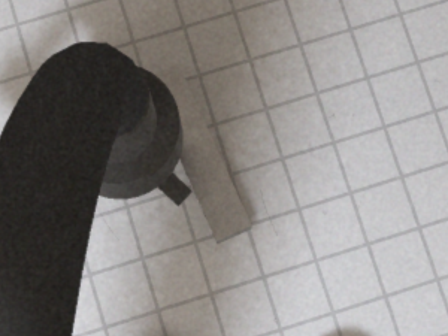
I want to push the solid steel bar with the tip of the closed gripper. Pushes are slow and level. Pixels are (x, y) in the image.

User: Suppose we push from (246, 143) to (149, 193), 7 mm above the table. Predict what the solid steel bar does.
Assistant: It slides, and turns clockwise by about 50° (seen from above).
